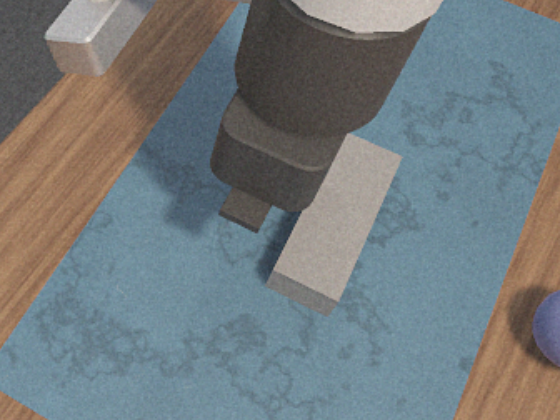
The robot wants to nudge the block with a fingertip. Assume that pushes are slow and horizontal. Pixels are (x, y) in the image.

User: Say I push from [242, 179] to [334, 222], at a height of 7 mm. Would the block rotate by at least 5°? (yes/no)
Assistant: no
